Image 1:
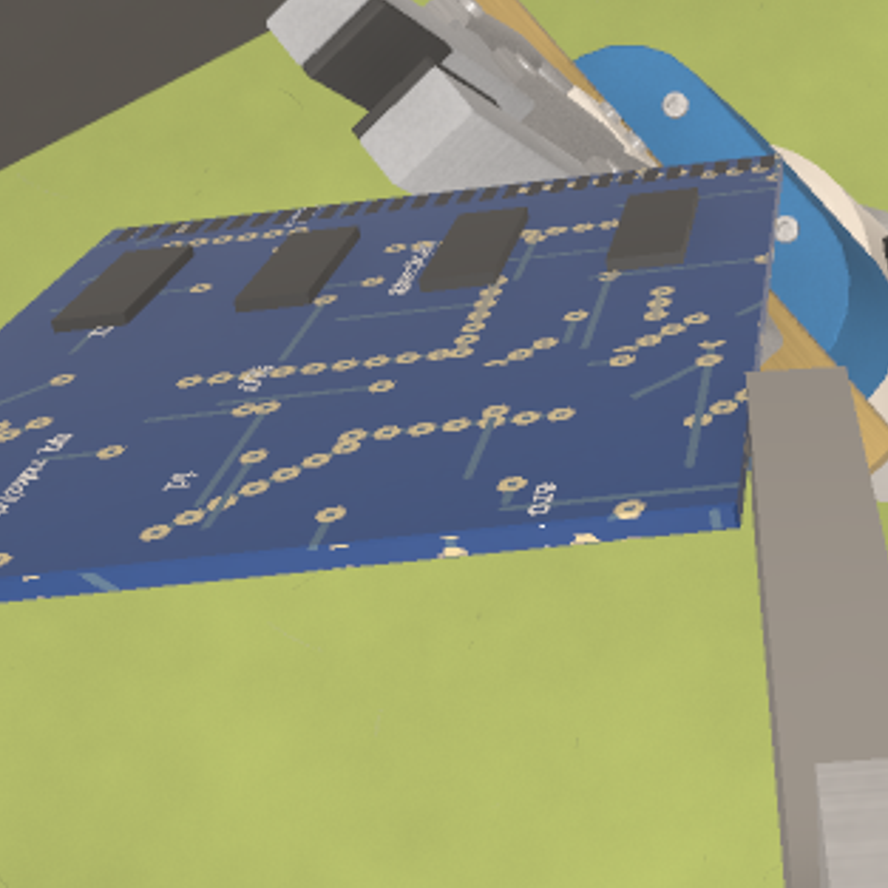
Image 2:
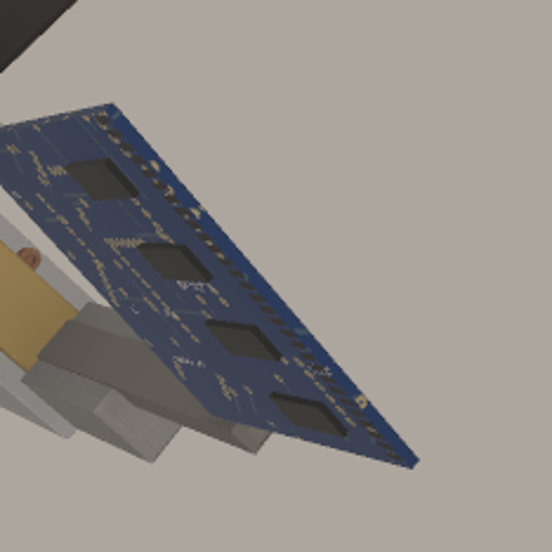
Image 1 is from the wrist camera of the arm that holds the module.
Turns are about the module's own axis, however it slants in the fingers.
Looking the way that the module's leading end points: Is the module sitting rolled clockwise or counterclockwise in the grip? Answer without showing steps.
counterclockwise
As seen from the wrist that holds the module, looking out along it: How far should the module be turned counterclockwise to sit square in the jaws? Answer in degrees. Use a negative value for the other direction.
-5
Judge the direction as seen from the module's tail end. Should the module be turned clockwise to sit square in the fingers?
yes
